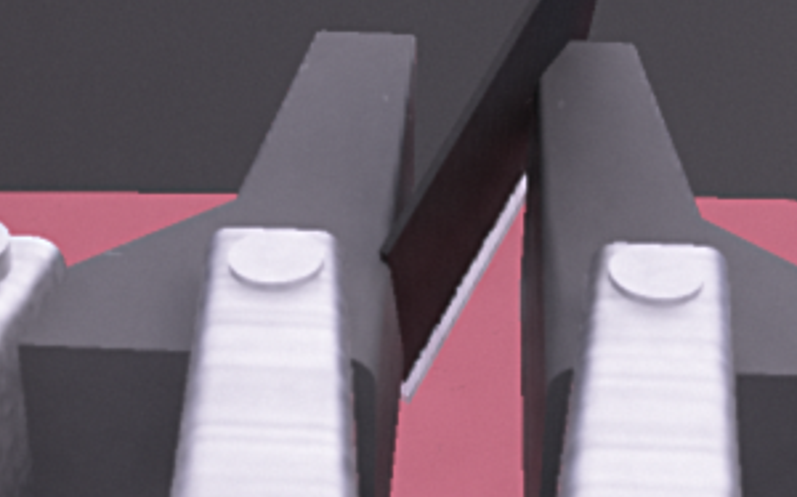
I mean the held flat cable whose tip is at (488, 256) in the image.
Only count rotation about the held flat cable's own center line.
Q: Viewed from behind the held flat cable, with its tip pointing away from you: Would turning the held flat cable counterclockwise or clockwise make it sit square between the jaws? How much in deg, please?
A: Counterclockwise, 27°
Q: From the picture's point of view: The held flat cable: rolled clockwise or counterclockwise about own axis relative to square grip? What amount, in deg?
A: Clockwise, 27°
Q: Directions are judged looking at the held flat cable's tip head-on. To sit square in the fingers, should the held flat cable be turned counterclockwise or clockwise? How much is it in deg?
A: Clockwise, 27°
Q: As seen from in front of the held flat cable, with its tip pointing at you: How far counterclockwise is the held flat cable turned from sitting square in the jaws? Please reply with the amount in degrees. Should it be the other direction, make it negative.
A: 27
